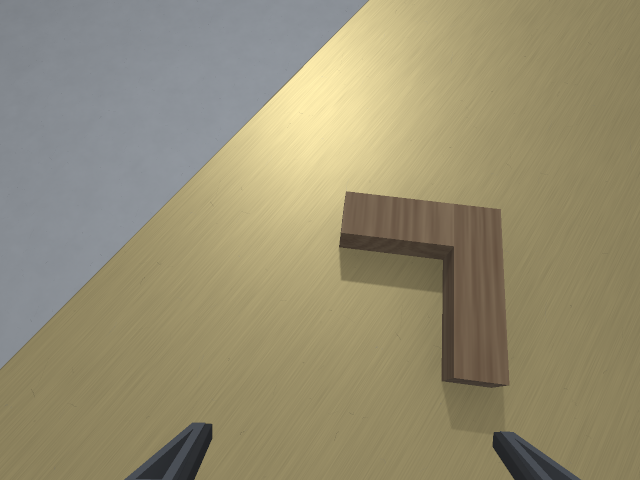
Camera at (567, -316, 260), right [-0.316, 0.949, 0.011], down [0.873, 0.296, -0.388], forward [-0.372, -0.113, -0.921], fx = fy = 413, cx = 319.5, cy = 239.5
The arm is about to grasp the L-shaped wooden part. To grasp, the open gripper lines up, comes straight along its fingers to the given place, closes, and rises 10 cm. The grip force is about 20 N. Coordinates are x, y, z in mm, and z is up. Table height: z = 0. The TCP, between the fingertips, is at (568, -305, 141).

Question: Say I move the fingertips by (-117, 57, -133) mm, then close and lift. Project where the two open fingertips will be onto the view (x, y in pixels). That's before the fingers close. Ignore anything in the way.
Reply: (415, 264) and (528, 267)

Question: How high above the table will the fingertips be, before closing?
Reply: 8 mm

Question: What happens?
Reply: It's held firmly, and lifts cleanly.

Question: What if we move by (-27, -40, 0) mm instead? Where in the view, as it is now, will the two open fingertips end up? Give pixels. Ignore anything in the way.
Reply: (125, 289) and (371, 296)

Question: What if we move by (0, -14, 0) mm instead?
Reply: (164, 412) and (440, 420)

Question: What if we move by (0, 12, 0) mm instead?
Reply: (255, 446) and (538, 455)

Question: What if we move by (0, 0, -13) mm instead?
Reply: (223, 428) and (474, 436)

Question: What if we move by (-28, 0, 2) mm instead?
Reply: (252, 326) and (510, 334)

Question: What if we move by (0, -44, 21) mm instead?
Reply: (12, 366) and (335, 375)

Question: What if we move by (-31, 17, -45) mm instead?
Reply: (314, 357) and (504, 362)
